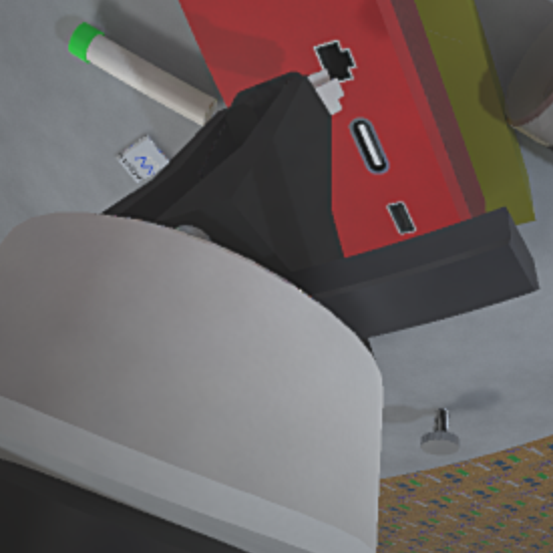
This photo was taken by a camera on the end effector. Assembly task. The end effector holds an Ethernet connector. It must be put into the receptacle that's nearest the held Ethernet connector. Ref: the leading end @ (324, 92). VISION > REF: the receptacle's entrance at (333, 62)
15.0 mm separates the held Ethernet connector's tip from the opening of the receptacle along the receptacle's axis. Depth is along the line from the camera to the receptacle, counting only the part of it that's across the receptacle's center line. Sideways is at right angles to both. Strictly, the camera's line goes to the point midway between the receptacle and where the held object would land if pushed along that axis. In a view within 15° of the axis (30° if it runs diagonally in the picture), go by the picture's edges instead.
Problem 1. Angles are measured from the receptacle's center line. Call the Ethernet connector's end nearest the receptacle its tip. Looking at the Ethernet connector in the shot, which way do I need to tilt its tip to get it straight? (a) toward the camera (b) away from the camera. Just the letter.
a
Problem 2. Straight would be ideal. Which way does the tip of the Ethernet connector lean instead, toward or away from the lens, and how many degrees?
Away from the lens, 3°
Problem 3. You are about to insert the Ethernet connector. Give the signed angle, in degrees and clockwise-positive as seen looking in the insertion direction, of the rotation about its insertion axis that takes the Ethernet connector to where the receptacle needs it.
+6°
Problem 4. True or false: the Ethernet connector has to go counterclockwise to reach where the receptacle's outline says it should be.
False.
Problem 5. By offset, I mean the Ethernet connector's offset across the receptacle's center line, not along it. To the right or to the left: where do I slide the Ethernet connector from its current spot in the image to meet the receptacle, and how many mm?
To the left, 2 mm
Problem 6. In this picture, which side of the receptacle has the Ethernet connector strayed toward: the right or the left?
It has strayed toward the right.
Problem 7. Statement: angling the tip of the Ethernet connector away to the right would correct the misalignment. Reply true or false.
false
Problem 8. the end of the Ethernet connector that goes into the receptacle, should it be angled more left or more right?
left
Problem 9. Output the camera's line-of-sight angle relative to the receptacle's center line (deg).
27°
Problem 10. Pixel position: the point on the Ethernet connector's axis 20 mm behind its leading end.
(286, 111)
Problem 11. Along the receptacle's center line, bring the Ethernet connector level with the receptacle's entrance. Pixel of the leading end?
(336, 69)
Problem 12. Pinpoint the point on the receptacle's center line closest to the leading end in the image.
(321, 84)
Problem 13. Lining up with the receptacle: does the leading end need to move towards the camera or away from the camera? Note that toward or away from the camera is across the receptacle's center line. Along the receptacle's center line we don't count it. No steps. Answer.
Towards
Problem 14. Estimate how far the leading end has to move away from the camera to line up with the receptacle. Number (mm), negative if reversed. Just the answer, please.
-2
